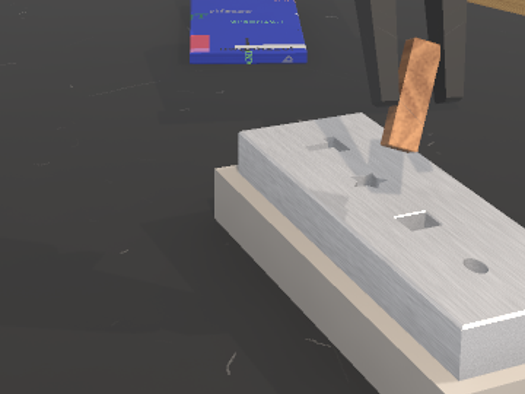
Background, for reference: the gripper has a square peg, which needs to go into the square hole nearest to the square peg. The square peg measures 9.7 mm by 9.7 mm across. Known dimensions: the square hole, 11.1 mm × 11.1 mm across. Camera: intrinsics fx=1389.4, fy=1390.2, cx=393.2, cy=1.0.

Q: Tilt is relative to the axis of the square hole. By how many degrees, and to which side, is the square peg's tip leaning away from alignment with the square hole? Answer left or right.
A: 11 degrees, left
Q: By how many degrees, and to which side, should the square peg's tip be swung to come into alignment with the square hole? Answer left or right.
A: 11 degrees, right
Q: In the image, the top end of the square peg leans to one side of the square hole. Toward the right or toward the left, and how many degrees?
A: Toward the right, 11°
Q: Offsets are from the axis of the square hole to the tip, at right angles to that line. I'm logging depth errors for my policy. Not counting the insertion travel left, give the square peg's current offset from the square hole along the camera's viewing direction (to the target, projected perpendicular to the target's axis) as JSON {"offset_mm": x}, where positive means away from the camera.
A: {"offset_mm": 5.0}
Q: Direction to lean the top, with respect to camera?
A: Toward the camera.
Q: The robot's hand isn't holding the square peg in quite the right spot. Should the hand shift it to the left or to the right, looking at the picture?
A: It should shift it to the right.
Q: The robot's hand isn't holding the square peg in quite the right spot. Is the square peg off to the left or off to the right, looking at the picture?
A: It's off to the left.
